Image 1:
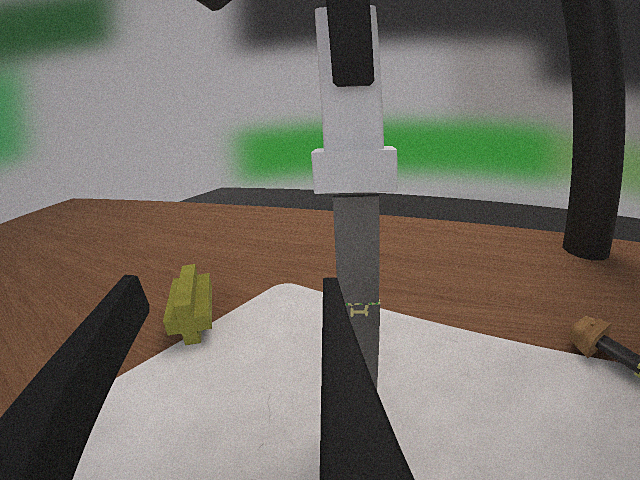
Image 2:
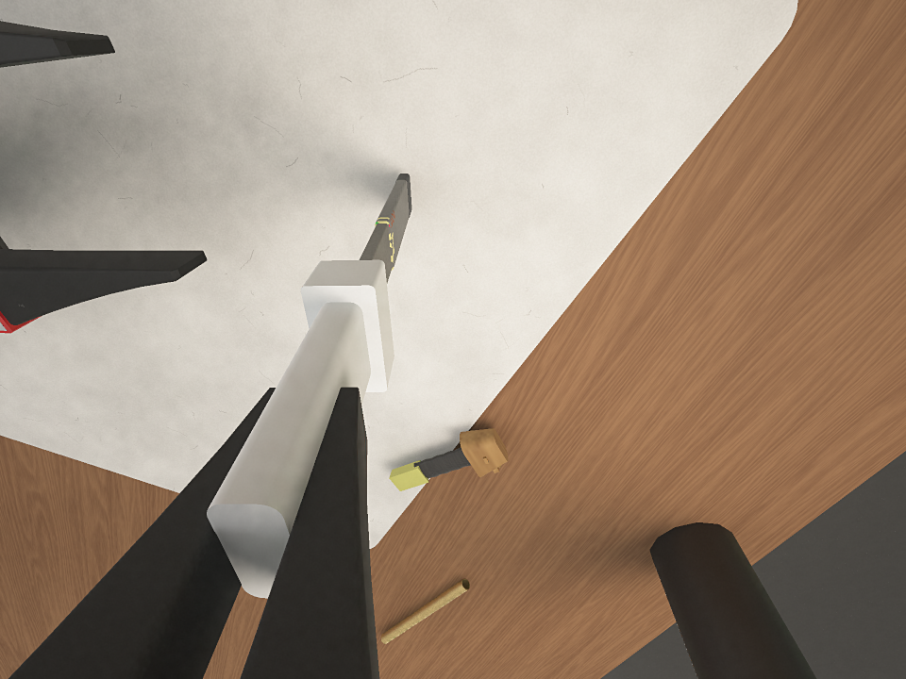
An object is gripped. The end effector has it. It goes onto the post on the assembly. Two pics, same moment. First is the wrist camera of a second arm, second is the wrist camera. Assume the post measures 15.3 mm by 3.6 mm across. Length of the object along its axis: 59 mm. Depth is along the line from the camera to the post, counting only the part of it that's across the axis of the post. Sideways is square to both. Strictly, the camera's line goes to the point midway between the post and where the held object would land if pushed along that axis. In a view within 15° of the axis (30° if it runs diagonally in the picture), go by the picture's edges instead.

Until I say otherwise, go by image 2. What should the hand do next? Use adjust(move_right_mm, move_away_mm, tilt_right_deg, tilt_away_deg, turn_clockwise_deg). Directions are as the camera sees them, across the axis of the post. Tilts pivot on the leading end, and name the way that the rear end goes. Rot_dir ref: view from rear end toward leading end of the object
adjust(0.0, -0.1, 0, 0, 0)
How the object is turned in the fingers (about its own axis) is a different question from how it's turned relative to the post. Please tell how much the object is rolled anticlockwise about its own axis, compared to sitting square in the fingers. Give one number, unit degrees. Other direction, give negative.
0
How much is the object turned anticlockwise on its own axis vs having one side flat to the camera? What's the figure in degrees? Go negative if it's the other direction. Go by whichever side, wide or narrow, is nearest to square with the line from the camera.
26
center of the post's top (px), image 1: (355,195)
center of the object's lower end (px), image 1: (355,188)
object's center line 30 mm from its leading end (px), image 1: (351,96)
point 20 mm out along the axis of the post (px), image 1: (353,135)
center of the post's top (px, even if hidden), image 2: (361,307)
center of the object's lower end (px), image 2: (359,312)
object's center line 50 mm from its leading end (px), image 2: (287,491)
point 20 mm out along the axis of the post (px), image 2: (342,354)
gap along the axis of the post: 3 mm
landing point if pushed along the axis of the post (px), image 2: (361,307)
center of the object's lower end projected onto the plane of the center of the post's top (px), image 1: (355,195)
